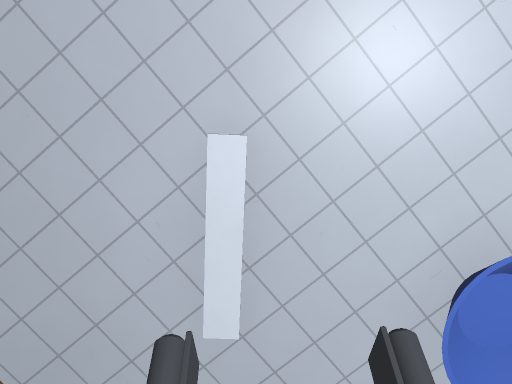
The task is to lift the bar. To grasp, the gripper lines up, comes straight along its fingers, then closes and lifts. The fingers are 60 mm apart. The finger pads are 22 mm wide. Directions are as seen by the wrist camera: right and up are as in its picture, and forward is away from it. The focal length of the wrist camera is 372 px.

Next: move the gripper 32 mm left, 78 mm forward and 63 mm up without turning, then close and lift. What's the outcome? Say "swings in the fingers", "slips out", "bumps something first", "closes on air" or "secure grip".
closes on air
